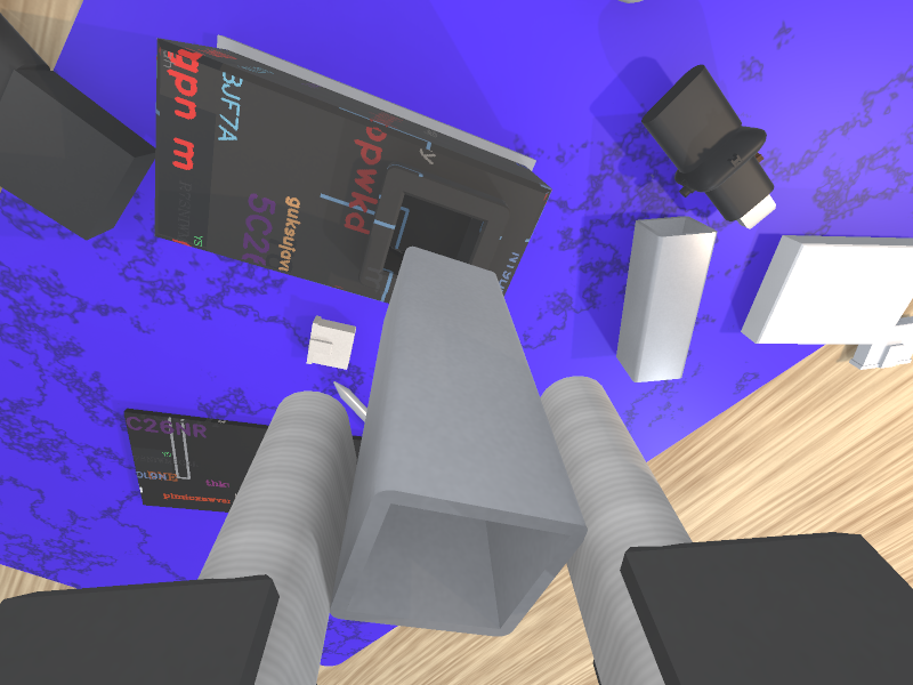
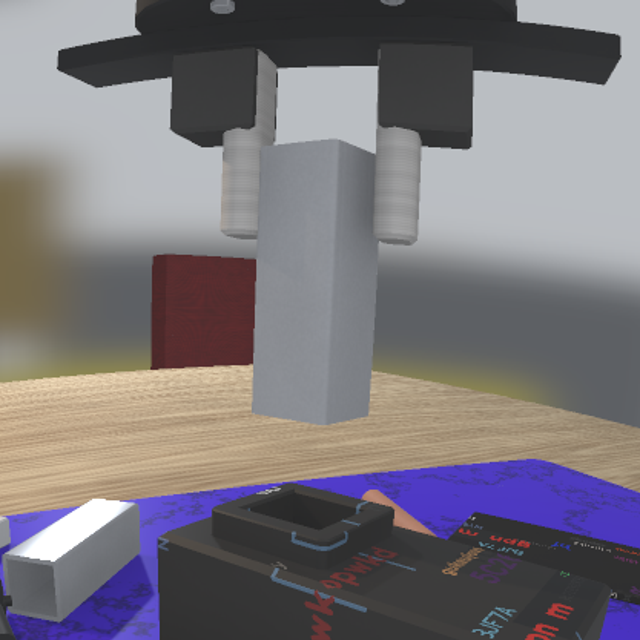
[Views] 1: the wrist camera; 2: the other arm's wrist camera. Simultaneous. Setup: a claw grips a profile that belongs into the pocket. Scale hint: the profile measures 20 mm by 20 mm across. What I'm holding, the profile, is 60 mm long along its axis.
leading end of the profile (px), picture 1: (438, 300)
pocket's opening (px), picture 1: (432, 247)
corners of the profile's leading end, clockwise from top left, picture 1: (407, 244), (498, 273), (465, 349), (381, 326)
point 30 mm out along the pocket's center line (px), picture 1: (433, 299)
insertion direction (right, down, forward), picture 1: [-0.06, -0.51, 0.86]
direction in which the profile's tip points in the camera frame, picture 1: [-0.07, -0.50, 0.86]
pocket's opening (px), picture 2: (305, 507)
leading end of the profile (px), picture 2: (311, 414)
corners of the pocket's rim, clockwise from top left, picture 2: (242, 507), (294, 489), (366, 507), (318, 528)
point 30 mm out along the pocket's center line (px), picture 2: (313, 376)
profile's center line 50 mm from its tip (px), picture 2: (320, 194)
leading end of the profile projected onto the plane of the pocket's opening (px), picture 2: (305, 501)
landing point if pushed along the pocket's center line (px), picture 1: (437, 265)
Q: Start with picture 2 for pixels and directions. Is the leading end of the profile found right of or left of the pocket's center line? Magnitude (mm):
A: 0.0 mm
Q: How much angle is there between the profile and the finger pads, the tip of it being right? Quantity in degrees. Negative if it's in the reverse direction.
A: 0
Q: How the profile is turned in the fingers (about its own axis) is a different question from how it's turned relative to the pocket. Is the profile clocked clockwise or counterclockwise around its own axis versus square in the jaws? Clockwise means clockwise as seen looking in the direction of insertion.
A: clockwise
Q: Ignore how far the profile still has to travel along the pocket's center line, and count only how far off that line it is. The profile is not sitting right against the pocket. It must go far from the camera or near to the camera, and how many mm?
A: Near to the camera, by 5.0 mm.
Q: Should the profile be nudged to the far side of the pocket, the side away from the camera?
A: No
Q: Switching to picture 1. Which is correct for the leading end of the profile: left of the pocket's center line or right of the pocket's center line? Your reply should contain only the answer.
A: right
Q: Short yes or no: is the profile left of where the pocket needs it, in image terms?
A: No
